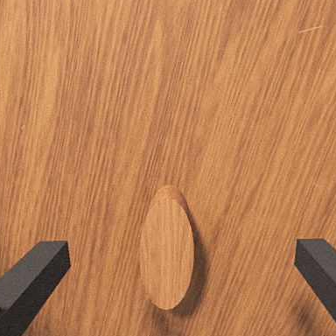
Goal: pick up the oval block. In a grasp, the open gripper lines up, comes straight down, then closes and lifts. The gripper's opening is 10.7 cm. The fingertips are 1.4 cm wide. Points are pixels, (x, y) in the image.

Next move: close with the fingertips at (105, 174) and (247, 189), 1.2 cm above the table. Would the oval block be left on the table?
Yes.
